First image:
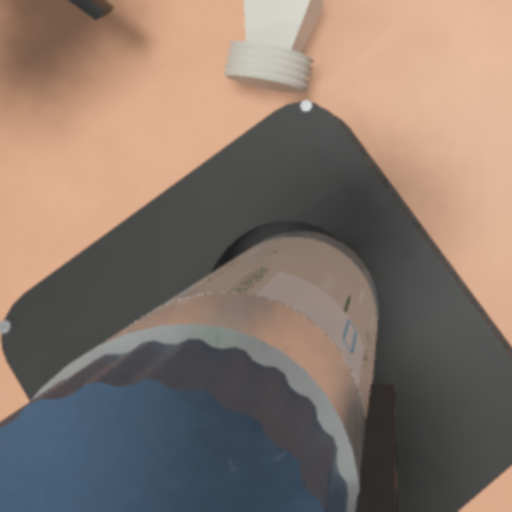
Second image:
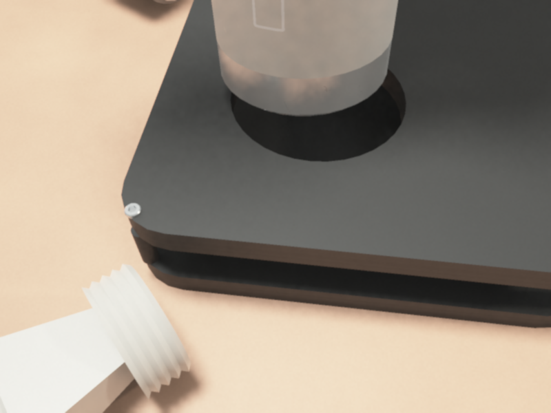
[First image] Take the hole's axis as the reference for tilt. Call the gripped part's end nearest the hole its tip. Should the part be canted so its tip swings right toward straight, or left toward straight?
Right

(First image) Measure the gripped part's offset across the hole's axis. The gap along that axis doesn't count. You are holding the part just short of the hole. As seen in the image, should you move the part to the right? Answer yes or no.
No

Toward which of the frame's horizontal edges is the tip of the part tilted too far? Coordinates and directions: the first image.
Toward the top edge

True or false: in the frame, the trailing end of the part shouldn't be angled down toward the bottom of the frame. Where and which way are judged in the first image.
True
